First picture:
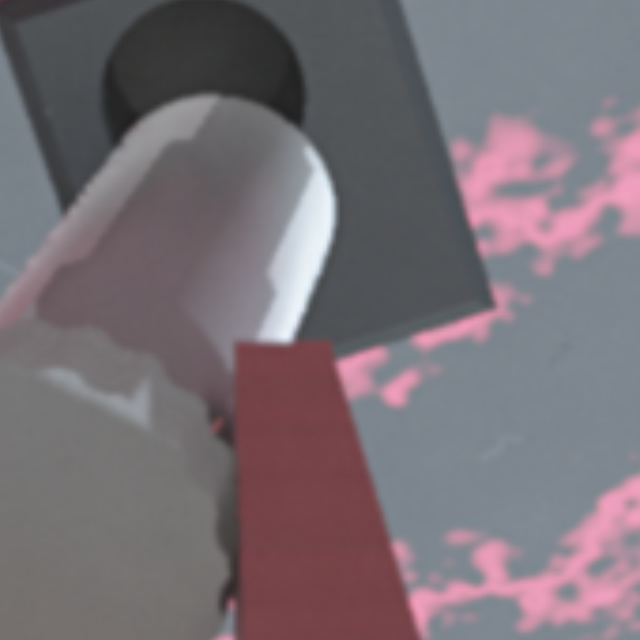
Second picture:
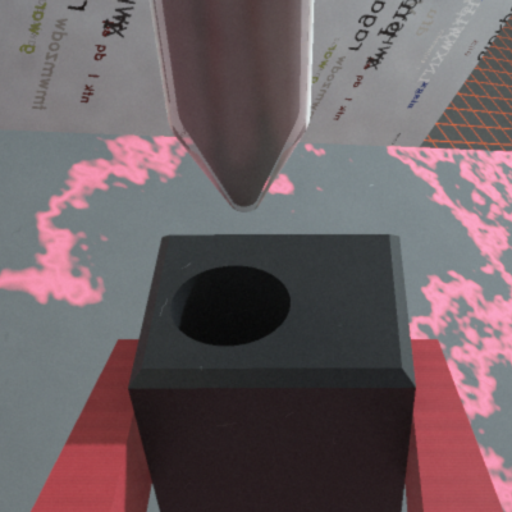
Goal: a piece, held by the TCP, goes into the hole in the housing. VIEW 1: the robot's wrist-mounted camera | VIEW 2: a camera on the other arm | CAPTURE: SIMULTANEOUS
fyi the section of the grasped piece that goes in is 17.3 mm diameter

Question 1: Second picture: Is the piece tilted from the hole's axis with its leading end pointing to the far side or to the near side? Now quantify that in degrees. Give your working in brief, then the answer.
If it were straight, the piece would be seen about 55° from end-on
It's seen about 43° from end-on
Its tail end leans 55 - 43 = 12° to the near side, so its leading end points to the far side
Answer: Far side, 12°
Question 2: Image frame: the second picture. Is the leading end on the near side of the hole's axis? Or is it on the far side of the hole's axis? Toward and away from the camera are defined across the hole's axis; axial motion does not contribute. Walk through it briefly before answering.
Leading end at [244, 200], hole at [230, 303]
Gap along the axis ≈ 16.7 mm
Pushed straight in, it lands at [252, 291]
Its miss has a component of 9.9 px to the far side
Scale that way ≈ 4.42 px/mm
Offset = 9.9 / 4.42 = 2.2 mm
Answer: Far side
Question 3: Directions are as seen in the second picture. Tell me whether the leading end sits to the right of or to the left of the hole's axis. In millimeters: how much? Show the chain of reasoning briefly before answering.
Leading end at [244, 200], hole at [230, 303]
Gap along the axis ≈ 16.7 mm
Pushed straight in, it lands at [252, 291]
Its miss has a component of 22.8 px right
Scale that way ≈ 6.67 px/mm
Offset = 22.8 / 6.67 = 3.4 mm
Answer: Right, 3.4 mm
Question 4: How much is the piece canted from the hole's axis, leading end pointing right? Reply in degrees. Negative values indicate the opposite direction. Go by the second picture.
-1
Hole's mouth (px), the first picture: [203, 98]
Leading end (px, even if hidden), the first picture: [249, 154]
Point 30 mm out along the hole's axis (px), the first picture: [207, 156]
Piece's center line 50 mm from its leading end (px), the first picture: [123, 373]
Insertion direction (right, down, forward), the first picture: [0.01, -0.21, 0.98]
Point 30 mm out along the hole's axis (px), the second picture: [210, 123]
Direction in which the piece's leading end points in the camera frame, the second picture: [-0.04, 0.55, 0.84]
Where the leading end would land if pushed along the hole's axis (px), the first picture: [243, 121]
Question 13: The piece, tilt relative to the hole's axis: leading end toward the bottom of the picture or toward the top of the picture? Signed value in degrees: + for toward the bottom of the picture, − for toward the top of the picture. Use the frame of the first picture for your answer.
-6
